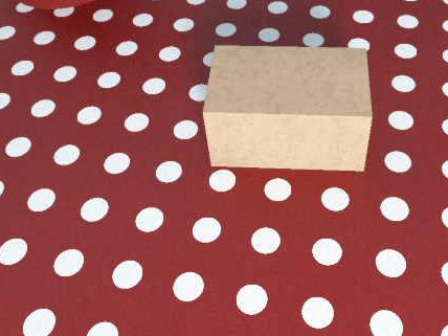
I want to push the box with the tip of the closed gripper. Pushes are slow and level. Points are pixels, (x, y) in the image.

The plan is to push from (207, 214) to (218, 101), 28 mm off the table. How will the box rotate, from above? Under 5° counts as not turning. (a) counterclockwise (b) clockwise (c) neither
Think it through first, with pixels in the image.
In the image, it goes mostly up.
The center of mass is at (288, 107). Projected to the push's height, it's at (288, 96).
The push's line passes left of the center of mass.
Pushing up, left of the center of mass, turns it clockwise.
Answer: b
